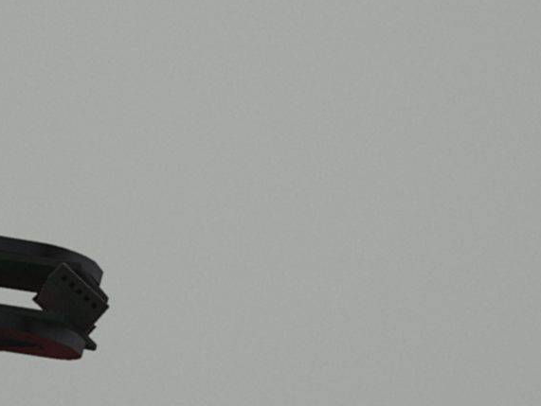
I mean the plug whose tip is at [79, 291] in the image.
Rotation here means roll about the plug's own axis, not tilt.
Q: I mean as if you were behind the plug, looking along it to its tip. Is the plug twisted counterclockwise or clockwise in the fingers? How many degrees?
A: Counterclockwise, 28.1 degrees
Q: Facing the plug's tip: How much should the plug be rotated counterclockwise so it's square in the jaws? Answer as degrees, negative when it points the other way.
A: +28.1
